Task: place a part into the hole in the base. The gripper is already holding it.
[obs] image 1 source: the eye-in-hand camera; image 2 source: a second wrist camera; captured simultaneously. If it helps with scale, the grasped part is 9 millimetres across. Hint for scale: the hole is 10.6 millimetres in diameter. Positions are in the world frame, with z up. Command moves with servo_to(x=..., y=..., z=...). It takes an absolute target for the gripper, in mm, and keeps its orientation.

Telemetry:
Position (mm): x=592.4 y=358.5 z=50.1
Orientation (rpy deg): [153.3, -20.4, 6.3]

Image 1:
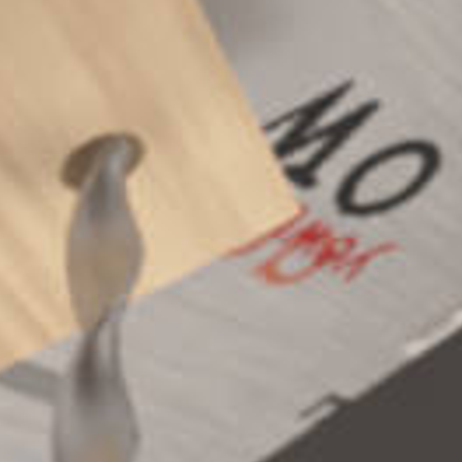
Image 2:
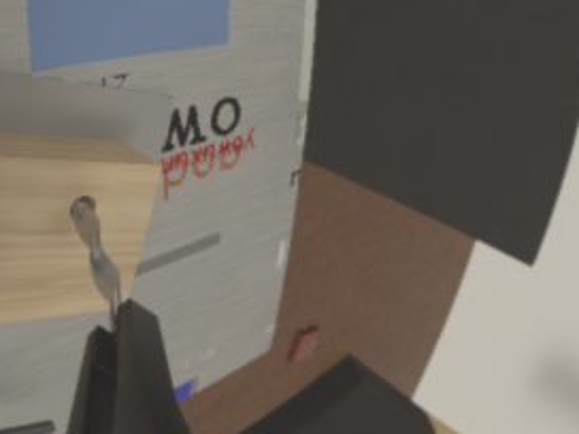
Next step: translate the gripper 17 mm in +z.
servo_to(x=592.4, y=358.5, z=67.1)
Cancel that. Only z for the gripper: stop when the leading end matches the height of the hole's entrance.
servo_to(x=592.4, y=358.5, z=49.2)
